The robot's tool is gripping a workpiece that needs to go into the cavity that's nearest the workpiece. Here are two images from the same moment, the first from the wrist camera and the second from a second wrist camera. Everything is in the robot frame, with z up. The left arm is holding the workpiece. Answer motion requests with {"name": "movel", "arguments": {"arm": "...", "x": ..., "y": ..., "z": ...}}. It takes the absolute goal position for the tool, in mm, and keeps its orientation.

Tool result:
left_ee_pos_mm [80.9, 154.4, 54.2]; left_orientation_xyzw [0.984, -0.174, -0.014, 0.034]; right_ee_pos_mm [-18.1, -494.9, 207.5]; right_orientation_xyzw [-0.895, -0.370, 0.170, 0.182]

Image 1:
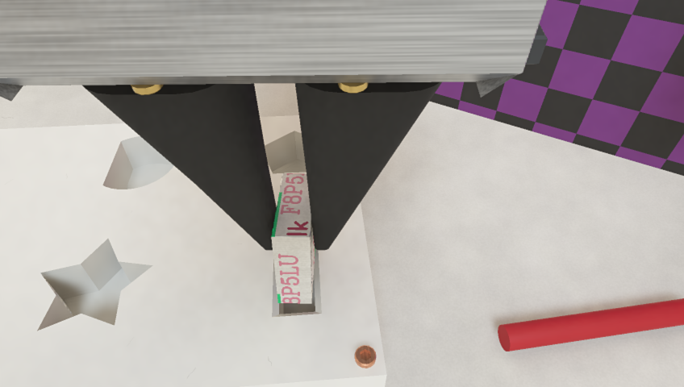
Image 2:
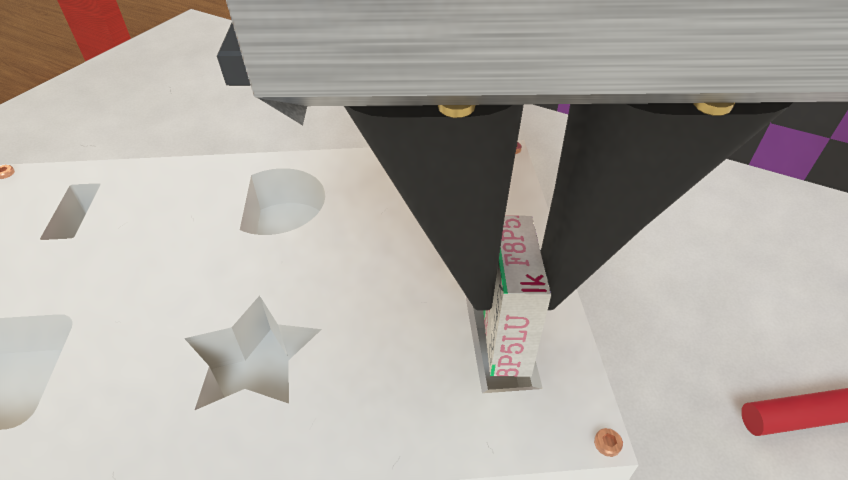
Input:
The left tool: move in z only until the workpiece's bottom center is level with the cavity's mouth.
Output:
{"name": "movel", "arguments": {"arm": "left", "x": 80.9, "y": 154.4, "z": 52.4}}

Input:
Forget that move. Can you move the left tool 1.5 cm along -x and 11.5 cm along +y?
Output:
{"name": "movel", "arguments": {"arm": "left", "x": 65.9, "y": 269.4, "z": 54.2}}
